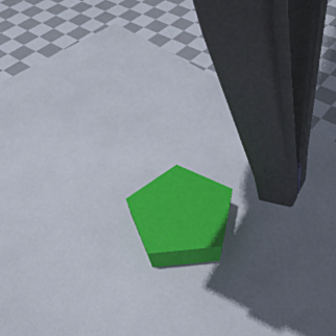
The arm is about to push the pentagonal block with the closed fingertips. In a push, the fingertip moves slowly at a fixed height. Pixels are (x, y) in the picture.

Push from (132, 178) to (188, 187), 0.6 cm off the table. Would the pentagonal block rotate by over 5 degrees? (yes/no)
yes
